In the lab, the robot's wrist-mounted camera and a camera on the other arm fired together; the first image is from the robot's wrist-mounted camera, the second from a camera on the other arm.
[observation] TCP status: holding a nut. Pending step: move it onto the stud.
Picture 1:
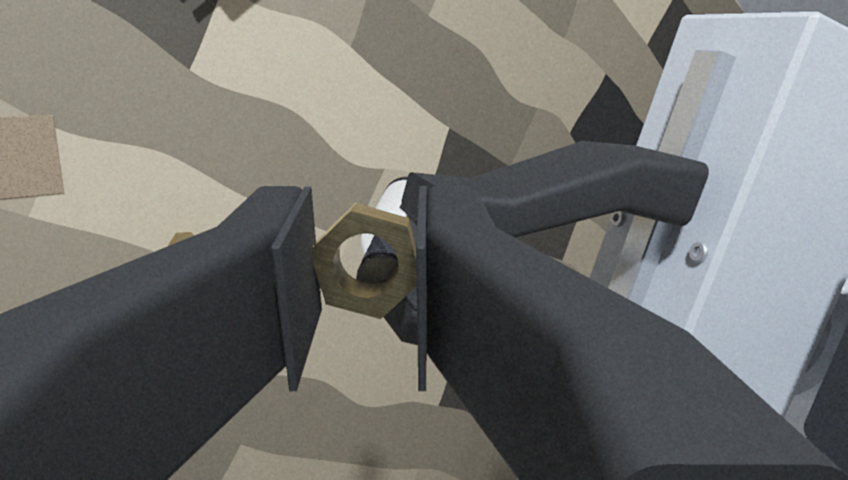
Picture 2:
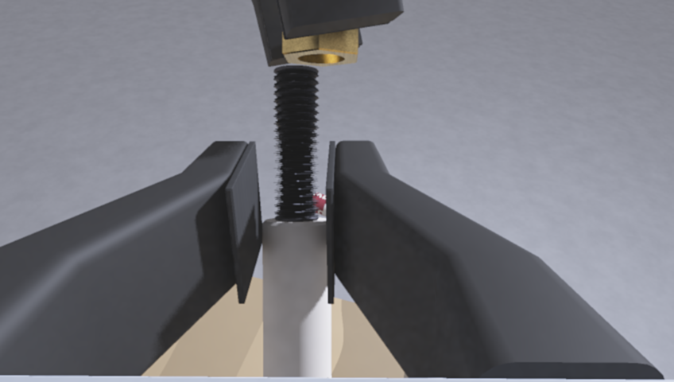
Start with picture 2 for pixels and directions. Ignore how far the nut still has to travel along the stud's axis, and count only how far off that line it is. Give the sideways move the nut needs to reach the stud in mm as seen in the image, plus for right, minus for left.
-5 mm

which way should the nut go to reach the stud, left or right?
left

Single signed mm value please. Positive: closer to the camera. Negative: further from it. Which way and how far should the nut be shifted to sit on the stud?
3
